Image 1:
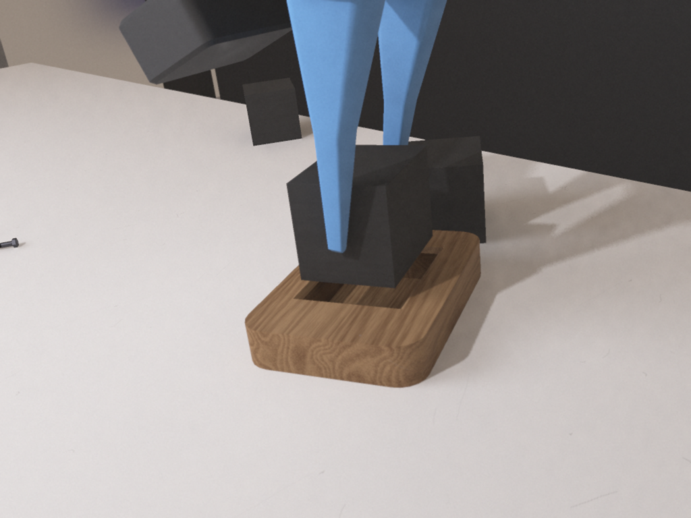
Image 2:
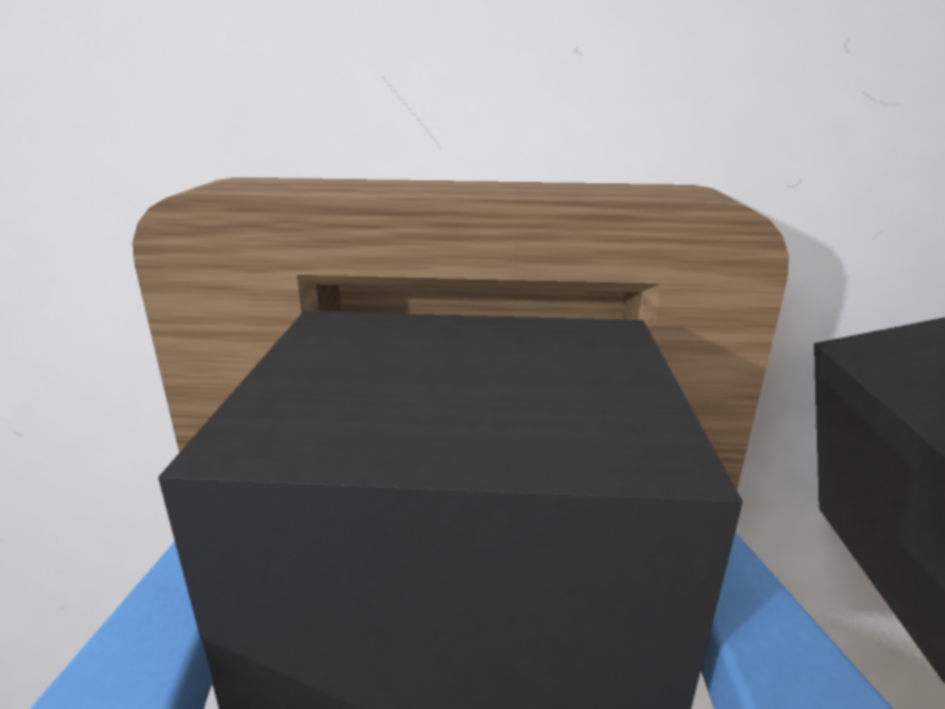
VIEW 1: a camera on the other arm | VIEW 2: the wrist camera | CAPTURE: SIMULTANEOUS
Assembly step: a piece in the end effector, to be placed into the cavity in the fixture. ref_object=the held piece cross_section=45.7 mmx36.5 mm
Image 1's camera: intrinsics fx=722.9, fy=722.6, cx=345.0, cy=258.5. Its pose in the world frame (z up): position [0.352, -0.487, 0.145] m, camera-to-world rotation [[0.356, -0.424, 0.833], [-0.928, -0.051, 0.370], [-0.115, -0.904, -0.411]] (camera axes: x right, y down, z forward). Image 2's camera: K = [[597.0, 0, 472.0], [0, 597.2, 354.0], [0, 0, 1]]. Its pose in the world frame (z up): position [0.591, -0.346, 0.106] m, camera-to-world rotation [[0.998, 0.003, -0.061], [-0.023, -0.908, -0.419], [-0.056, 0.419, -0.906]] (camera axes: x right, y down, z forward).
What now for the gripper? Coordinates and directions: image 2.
It's lined up and straight, so slide it straight in.
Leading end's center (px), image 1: [369, 257]
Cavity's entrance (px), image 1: [371, 272]
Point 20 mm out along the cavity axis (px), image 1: [366, 224]
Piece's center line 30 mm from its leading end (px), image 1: [361, 182]
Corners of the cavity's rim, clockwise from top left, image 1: [349, 244], [437, 249], [399, 306], [300, 296]
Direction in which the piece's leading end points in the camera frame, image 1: [0.11, 0.90, 0.41]
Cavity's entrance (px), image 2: [474, 409]
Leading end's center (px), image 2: [470, 430]
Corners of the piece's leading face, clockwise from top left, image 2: [303, 310], [643, 319], [613, 534], [329, 521]
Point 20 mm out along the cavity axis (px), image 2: [466, 488]
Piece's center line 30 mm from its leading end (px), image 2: [452, 589]
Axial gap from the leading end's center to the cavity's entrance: 6 mm
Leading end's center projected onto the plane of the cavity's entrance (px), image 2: [472, 408]
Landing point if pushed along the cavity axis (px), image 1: [371, 272]
